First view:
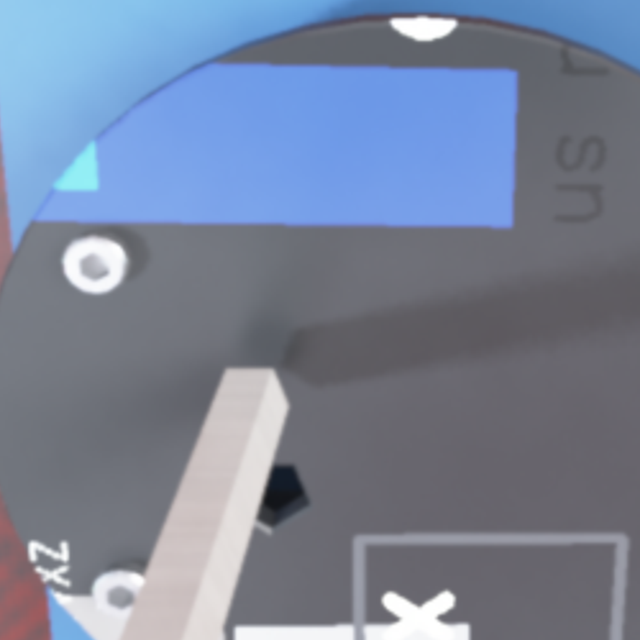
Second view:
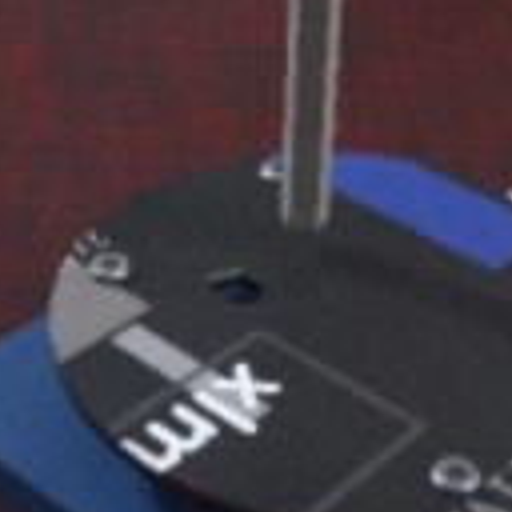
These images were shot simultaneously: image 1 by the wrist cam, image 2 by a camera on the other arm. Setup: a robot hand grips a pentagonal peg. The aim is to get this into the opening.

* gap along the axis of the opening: 4.4 mm
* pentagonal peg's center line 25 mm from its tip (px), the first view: (186, 579)
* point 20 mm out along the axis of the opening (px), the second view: (245, 174)
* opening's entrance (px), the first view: (269, 496)

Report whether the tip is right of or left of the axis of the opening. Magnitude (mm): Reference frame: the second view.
right, 9.3 mm
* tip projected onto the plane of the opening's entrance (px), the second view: (301, 244)

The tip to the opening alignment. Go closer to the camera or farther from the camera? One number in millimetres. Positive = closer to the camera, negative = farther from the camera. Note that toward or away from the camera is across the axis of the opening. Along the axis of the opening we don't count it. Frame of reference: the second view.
12.6

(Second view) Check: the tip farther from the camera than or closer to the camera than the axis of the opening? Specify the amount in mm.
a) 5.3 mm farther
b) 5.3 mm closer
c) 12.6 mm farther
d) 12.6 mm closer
c
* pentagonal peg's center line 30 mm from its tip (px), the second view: (312, 50)

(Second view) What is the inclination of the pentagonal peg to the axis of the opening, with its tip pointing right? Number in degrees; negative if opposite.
2

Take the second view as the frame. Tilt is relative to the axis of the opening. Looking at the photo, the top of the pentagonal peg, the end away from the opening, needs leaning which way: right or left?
right

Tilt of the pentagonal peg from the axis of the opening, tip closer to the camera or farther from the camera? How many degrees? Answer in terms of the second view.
farther, 1 degree
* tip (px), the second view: (304, 221)
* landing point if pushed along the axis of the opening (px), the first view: (260, 367)
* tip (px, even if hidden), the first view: (252, 392)
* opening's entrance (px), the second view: (237, 287)

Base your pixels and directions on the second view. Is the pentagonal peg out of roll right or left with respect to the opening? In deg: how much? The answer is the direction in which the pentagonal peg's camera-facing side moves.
0 degrees

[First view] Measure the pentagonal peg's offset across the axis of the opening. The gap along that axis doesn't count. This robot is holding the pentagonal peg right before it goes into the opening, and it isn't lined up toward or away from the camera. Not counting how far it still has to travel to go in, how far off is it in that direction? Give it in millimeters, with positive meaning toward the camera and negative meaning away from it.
+15.0 mm
